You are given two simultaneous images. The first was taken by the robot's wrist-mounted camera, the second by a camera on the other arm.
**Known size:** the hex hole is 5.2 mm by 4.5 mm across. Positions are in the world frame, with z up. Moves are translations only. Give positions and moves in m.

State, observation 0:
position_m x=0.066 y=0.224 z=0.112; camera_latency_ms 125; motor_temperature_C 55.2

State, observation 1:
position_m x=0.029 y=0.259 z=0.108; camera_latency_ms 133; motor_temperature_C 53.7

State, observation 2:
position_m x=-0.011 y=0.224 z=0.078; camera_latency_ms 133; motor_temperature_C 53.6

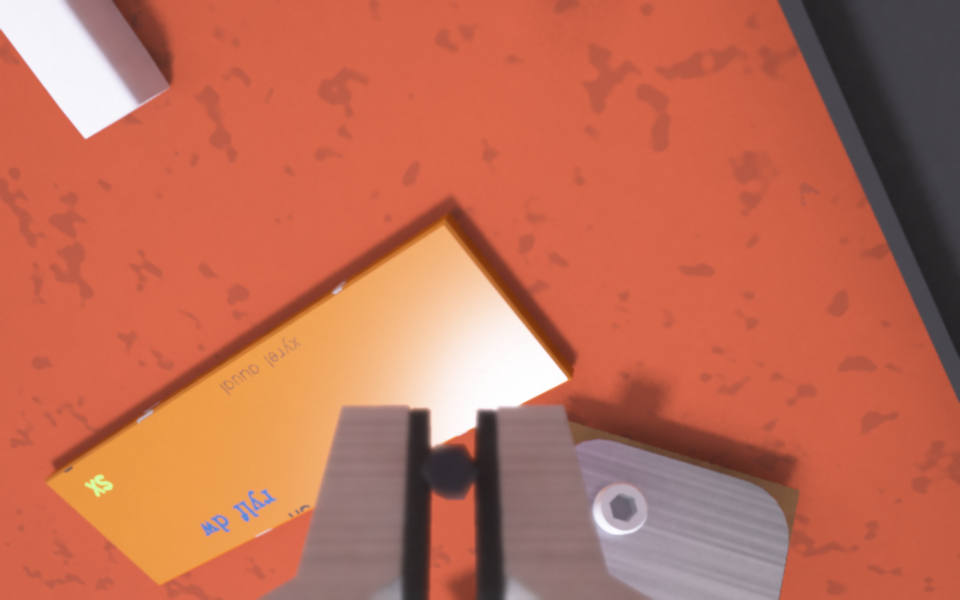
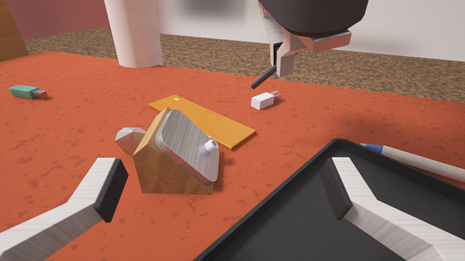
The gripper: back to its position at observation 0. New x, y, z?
x=0.066 y=0.224 z=0.112

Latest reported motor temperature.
53.6 C

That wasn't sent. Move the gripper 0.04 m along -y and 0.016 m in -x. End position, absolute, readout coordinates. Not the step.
x=-0.027 y=0.184 z=0.078
